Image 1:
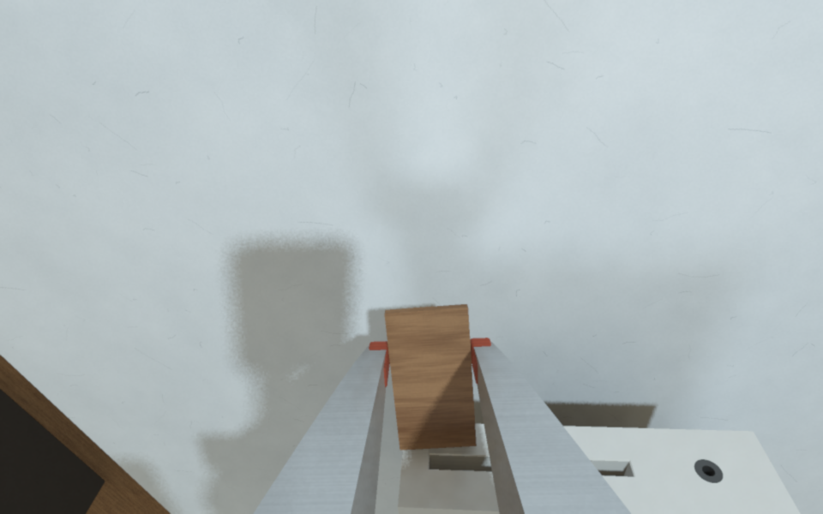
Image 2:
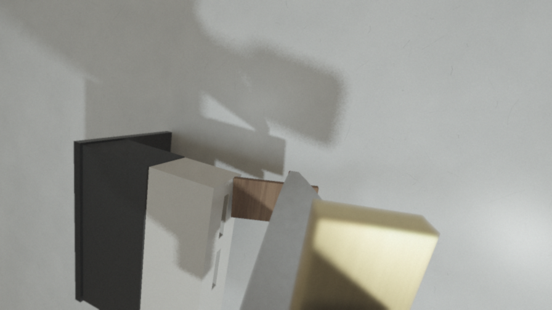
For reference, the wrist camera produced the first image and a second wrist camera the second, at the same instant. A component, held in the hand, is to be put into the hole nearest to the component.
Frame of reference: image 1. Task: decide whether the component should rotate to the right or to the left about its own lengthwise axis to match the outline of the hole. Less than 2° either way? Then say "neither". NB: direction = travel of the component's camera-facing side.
left

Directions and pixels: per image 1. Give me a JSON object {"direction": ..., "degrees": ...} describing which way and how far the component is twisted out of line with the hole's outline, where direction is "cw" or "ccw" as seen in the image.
{"direction": "ccw", "degrees": 4}

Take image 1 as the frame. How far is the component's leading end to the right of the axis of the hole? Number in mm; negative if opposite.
-12.1

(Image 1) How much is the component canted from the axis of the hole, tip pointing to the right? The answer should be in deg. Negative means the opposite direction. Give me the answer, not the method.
4

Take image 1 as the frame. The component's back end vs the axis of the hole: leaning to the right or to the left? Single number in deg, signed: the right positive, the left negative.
-4

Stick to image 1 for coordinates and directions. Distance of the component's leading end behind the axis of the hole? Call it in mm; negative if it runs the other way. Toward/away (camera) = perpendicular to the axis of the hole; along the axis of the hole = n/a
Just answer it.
5.7

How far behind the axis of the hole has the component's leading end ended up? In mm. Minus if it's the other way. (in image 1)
5.7

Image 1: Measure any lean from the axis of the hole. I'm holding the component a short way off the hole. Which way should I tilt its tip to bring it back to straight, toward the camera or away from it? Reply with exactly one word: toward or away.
away
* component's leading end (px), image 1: [437, 445]
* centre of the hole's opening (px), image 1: [471, 462]
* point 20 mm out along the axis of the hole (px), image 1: [472, 429]
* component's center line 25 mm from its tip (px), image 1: [432, 386]
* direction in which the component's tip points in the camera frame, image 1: [0.09, 0.95, 0.29]
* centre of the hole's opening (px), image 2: [224, 216]
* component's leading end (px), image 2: [232, 197]
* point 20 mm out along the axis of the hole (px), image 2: [251, 226]
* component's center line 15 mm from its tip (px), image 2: [255, 199]
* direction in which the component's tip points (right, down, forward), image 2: [-0.99, -0.12, 0.00]
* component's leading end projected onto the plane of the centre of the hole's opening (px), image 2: [231, 196]
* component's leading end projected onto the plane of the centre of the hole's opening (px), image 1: [437, 447]

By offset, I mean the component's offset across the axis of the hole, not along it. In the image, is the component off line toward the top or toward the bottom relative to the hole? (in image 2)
Toward the top

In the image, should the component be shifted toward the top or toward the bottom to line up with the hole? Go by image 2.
Toward the bottom
